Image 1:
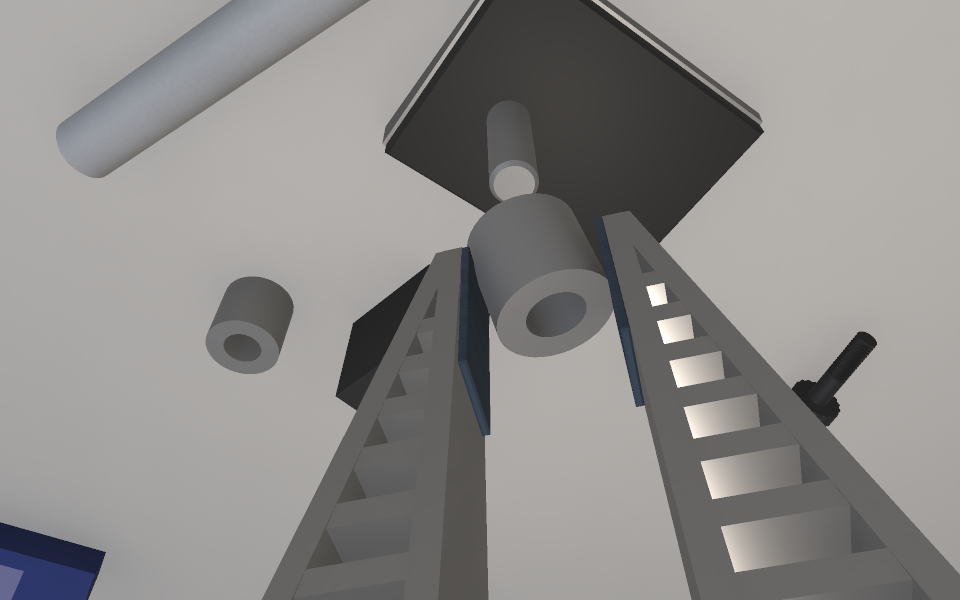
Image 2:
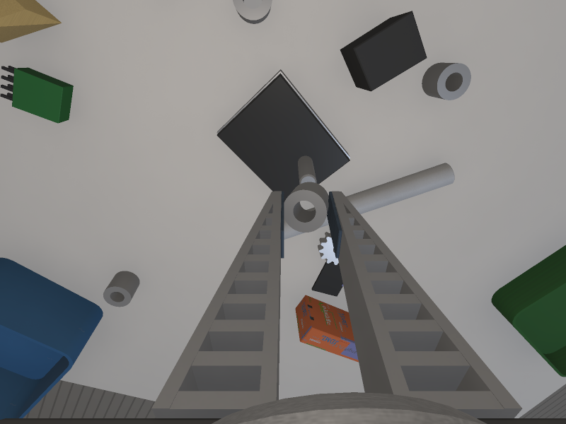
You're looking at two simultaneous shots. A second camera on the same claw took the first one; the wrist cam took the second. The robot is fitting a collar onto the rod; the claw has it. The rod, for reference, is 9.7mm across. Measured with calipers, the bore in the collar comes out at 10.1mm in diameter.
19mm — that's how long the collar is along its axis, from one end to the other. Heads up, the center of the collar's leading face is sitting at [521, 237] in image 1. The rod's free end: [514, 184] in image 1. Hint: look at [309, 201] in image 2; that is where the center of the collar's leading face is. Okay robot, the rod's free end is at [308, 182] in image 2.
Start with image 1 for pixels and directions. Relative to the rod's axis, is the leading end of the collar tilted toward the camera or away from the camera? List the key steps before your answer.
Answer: Leading end at [521, 237]
10 mm back along its center line: [539, 277]
If it were straight, that would be at [524, 269]
The difference has a component of 10.6 px away from the camera
At about 5.07 px/mm, that's 10.6 / 5.07 = 2.1 mm
Its rear end leans asin(2.1 / 10) = 12° that way, so its leading end points toward the camera
Answer: toward
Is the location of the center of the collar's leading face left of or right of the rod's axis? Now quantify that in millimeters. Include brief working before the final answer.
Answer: Leading end at [521, 237], rod at [514, 184]
Gap along the axis ≈ 20.8 mm
Pushed straight on, it lands at [516, 182]
Its miss has a component of 2.1 px right
Scale that way ≈ 5.19 px/mm
Offset = 2.1 / 5.19 = 0.4 mm
Answer: 0.4 mm right
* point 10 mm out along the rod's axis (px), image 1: [516, 210]
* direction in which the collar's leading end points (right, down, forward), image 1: [-0.26, -0.69, 0.67]
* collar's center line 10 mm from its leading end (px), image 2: [307, 206]
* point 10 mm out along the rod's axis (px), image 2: [309, 190]
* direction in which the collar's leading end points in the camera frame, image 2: [0.20, -0.28, 0.94]
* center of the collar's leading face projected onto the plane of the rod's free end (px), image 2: [307, 183]
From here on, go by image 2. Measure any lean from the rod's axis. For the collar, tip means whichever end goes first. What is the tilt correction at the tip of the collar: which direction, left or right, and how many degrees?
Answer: Left, 9°
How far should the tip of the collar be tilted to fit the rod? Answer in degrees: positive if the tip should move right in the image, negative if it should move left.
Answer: -9°
